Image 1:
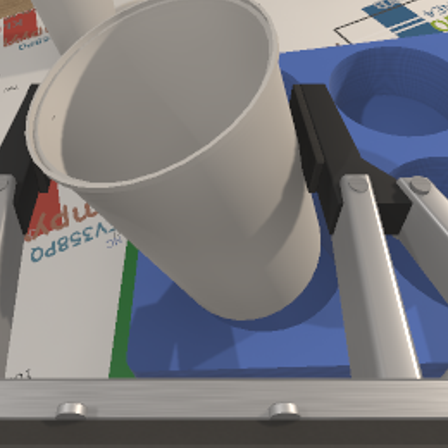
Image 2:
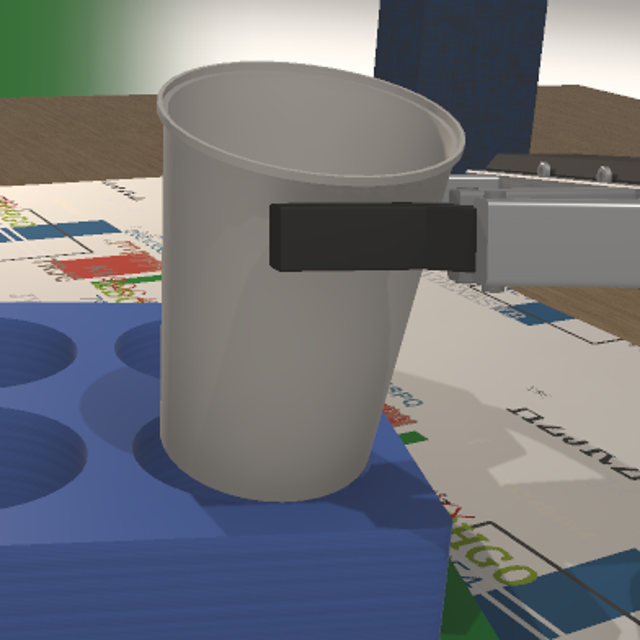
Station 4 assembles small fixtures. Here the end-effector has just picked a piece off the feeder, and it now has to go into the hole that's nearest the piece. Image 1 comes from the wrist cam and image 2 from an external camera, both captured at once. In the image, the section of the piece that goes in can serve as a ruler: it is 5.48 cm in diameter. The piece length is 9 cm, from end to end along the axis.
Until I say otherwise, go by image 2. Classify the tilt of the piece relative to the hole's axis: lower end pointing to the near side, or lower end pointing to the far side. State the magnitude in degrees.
Far side, 11°
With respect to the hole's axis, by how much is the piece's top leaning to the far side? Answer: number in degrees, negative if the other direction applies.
-11
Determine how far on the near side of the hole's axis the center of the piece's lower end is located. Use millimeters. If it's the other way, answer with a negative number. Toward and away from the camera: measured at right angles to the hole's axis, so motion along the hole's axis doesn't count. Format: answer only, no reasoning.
+3.9
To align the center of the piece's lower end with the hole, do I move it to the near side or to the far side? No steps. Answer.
Far side
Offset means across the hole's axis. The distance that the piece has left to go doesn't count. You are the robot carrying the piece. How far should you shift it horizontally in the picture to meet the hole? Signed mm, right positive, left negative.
-3.1 mm
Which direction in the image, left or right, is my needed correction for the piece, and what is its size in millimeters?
Left, 3.1 mm
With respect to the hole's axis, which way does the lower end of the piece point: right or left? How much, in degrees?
Left, 4°
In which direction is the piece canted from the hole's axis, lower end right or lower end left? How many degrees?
Left, 4°
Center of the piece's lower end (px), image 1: (245, 239)
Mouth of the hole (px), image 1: (257, 240)
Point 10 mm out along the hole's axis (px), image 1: (255, 226)
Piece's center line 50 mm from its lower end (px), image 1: (197, 159)
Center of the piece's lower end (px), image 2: (265, 436)
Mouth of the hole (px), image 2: (252, 448)
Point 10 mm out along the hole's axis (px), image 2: (255, 413)
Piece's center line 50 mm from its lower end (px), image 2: (290, 267)
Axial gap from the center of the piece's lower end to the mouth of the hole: 5.4 mm
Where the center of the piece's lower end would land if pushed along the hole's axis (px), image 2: (264, 455)
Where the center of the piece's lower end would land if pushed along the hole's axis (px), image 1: (246, 247)
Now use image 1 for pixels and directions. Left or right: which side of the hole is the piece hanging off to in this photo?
left
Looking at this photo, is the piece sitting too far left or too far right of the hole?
It's sitting too far left.
